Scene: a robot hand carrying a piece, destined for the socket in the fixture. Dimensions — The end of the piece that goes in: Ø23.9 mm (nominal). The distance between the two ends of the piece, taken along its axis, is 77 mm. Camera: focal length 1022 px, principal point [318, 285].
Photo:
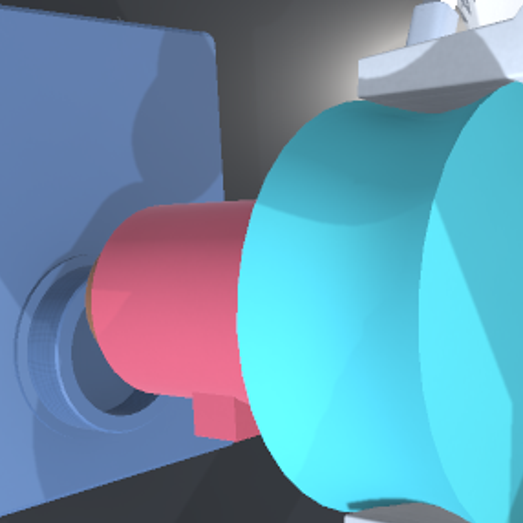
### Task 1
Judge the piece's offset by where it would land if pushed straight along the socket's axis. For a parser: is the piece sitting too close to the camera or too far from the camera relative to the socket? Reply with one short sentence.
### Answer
It is too close to the camera.
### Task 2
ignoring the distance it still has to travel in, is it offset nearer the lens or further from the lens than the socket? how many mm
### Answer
nearer the lens, 4 mm
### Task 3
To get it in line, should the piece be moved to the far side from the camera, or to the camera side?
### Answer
To the far side from the camera, 4 mm.
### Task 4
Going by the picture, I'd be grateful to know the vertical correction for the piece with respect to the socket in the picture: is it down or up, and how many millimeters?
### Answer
Down, 9 mm
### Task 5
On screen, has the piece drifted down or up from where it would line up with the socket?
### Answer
Up
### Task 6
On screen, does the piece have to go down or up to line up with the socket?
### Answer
Down
